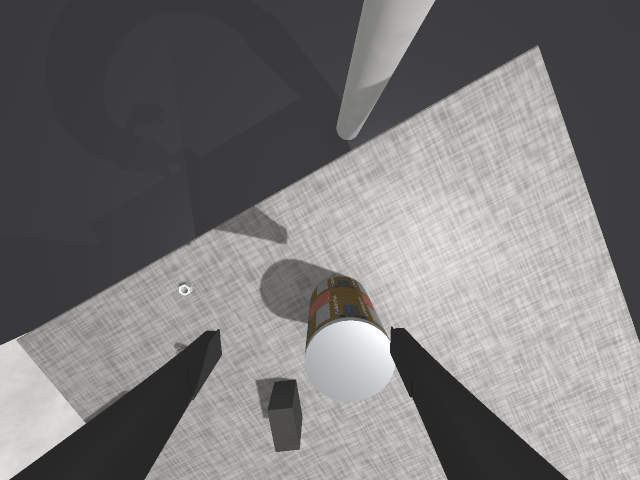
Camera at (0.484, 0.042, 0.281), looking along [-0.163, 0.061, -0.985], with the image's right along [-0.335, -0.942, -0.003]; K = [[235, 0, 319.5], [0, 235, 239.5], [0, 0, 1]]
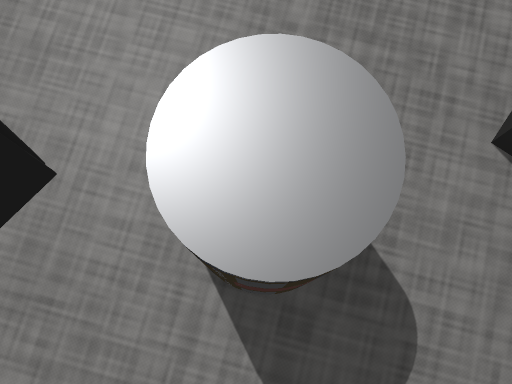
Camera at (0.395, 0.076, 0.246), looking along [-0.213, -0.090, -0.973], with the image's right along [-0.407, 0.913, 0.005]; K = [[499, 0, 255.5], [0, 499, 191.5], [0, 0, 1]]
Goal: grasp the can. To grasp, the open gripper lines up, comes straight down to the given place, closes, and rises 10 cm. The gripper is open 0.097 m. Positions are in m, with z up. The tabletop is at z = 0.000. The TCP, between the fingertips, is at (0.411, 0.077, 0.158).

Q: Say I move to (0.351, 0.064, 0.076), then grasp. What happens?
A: It's held firmly, and lifts cleanly.

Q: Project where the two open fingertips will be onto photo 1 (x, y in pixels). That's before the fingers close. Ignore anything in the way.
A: (294, 340) and (396, 338)
